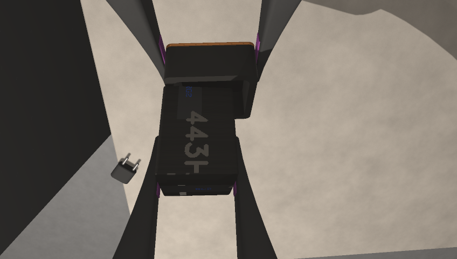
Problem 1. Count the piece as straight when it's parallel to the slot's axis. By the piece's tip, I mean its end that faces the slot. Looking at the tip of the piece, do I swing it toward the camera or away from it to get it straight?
Toward

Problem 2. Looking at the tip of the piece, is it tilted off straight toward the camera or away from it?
Away

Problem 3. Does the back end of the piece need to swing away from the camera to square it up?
Yes

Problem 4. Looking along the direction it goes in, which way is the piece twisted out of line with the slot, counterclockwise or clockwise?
It's twisted 6° clockwise out of line.

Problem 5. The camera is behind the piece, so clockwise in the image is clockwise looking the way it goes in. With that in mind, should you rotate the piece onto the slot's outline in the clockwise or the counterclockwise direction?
Rotate it in the counterclockwise direction.

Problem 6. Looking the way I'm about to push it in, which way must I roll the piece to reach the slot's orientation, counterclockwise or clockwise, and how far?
Counterclockwise, 6°.

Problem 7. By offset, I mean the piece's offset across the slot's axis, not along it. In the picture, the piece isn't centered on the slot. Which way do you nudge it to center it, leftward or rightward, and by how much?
Rightward, 9 mm

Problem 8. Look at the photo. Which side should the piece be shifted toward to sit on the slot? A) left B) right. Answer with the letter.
B

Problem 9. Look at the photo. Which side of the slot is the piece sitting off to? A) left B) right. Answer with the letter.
A
